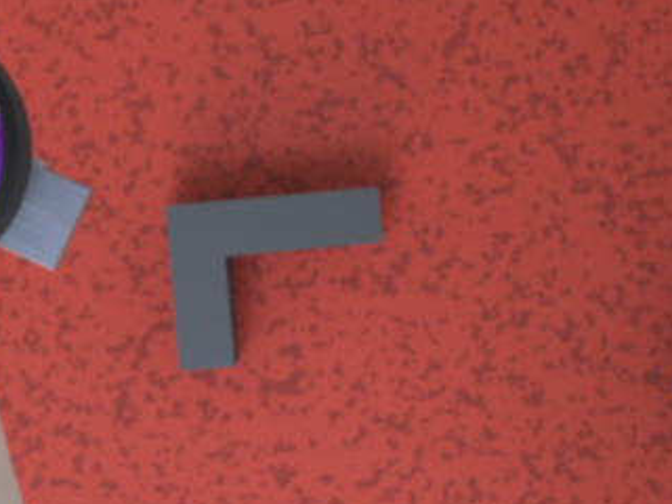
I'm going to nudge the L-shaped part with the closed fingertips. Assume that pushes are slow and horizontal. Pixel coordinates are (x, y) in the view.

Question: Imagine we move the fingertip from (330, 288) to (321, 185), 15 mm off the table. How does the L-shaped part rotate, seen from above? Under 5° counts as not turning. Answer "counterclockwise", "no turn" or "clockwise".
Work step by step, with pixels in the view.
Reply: In the view, it goes mostly up.
The center of mass is at (251, 253).
The push's line passes right of the center of mass.
Pushing up, right of the center of mass, turns it counterclockwise.
Answer: counterclockwise
